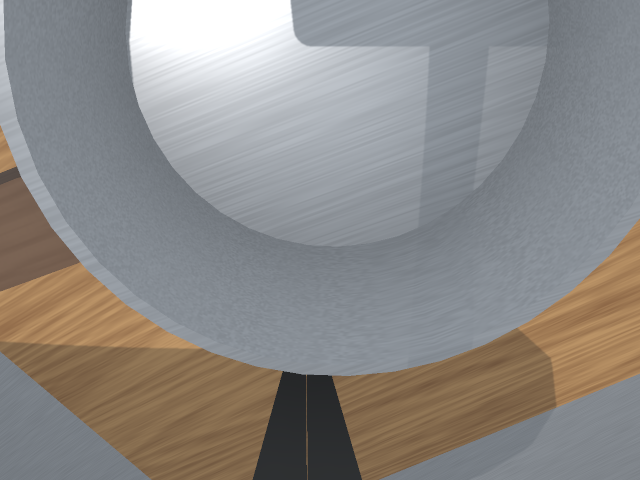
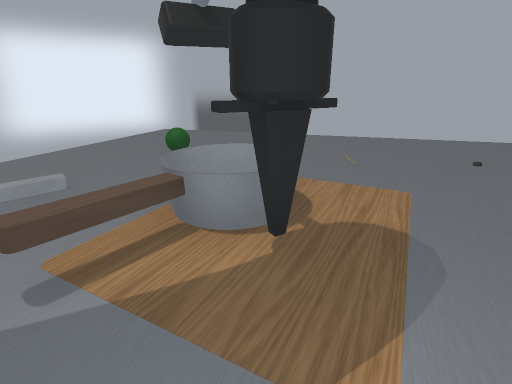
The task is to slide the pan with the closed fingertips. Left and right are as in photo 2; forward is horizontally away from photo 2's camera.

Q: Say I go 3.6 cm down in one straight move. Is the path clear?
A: No.
